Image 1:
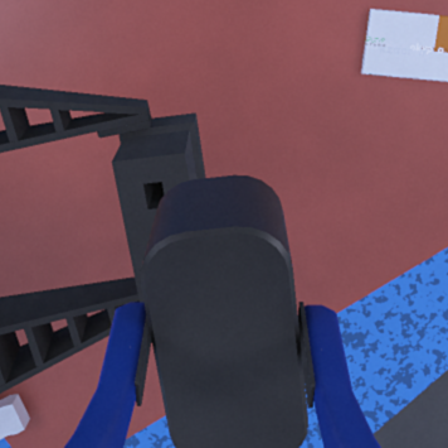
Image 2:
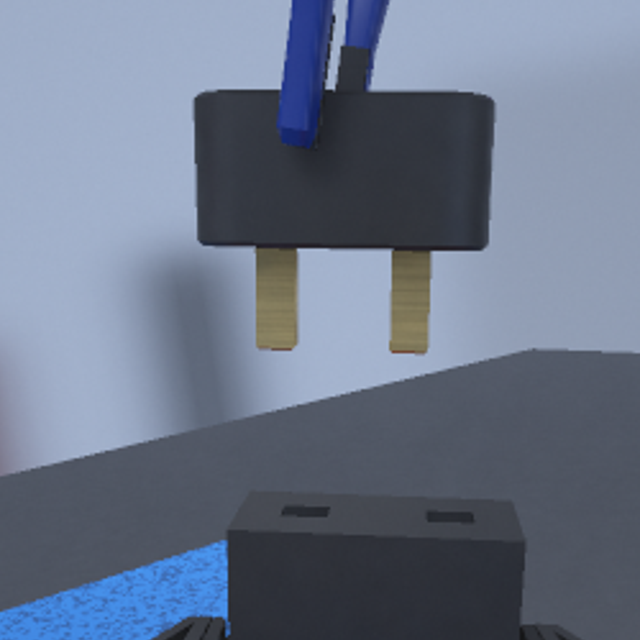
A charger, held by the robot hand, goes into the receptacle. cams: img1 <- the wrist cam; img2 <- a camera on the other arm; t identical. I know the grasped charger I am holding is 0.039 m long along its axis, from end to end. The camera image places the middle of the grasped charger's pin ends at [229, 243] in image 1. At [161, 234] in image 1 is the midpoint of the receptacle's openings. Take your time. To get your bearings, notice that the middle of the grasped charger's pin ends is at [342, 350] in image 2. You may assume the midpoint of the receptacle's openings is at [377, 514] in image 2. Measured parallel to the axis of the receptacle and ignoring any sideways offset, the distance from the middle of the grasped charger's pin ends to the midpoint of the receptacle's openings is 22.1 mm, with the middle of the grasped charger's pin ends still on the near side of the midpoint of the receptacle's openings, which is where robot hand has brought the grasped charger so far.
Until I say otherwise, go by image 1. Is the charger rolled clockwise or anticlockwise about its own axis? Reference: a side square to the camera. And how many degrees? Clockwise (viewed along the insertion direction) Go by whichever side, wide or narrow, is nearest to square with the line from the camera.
8° anticlockwise
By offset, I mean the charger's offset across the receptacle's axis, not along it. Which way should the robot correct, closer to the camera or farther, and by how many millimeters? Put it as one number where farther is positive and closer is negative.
+11.5 mm
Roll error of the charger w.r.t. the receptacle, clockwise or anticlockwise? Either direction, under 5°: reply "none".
none
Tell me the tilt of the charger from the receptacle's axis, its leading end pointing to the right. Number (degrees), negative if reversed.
0
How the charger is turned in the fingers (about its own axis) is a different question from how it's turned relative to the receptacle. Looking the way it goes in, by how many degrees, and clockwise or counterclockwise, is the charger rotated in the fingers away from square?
It's rotated 8° counterclockwise away from square.
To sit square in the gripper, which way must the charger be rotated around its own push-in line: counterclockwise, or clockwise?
It must be rotated clockwise, by 8 degrees.
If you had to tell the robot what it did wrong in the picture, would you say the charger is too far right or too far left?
I'd say it's too far right.
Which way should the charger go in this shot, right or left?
It should go left.
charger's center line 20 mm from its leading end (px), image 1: [228, 293]
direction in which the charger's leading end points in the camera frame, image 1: [0.01, -0.33, 0.94]
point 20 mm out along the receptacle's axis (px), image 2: [380, 384]
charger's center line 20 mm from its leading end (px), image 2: [344, 227]
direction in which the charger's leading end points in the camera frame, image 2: [-0.02, 0.97, 0.25]
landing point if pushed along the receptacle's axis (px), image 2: [341, 477]
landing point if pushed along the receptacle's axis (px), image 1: [229, 201]
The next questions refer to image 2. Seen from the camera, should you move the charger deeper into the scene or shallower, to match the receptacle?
Shallower
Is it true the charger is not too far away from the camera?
No
